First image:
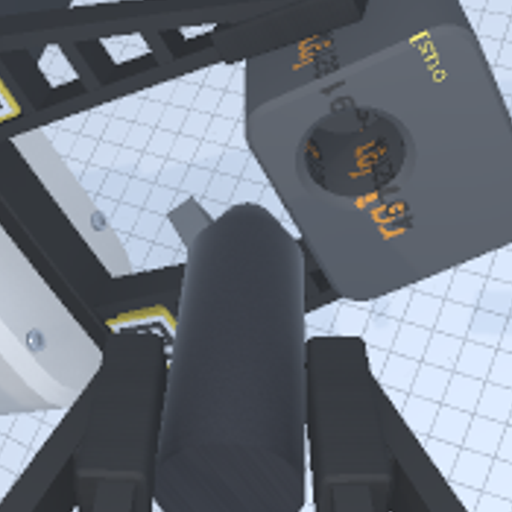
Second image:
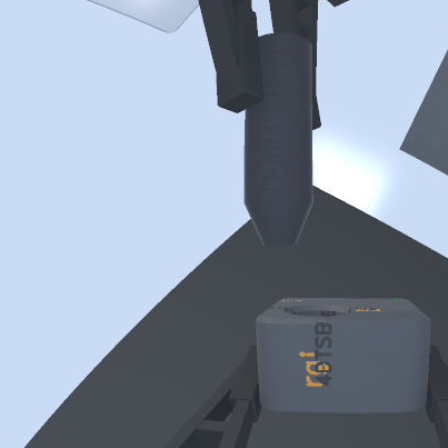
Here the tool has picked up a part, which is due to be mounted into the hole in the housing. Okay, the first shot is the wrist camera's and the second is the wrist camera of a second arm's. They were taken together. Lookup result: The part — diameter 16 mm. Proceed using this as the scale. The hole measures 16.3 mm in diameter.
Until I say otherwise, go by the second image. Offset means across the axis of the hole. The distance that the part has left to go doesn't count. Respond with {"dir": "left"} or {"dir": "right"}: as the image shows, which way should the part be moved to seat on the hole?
{"dir": "right"}
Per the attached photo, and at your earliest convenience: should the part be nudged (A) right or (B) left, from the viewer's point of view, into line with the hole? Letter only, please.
A
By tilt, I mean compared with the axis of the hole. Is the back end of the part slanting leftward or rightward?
It slants leftward.
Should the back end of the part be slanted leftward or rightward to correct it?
It should be slanted rightward.
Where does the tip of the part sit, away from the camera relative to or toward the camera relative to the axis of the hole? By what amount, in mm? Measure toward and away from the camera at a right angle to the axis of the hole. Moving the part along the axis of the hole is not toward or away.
Toward, 14.2 mm
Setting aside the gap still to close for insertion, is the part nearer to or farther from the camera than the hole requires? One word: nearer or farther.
nearer
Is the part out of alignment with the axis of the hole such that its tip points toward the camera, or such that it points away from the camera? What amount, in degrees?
Away, 2°
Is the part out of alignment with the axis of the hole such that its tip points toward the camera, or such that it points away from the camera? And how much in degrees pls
Away, 2°
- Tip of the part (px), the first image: [248, 224]
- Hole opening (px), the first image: [356, 160]
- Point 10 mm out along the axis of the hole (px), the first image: [362, 194]
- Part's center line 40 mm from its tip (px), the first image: [233, 429]
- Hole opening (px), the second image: [318, 309]
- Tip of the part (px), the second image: [279, 244]
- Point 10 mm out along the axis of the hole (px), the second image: [318, 273]
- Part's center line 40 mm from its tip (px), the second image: [279, 81]
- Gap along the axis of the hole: 17.7 mm
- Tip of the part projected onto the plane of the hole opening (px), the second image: [280, 320]
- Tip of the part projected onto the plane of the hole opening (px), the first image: [248, 160]
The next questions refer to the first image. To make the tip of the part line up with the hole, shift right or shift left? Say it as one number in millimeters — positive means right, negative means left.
17.1
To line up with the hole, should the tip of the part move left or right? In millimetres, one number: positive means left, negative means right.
-17.1
